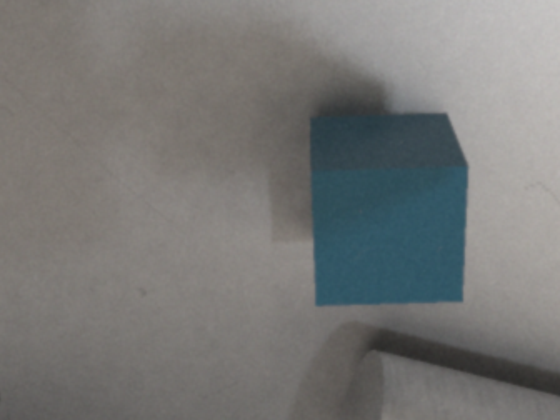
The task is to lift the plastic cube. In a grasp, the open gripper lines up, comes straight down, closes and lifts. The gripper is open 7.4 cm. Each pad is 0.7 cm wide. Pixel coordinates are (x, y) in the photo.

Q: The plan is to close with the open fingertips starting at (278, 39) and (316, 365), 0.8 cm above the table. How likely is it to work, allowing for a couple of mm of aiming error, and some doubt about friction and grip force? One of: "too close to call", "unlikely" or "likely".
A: too close to call
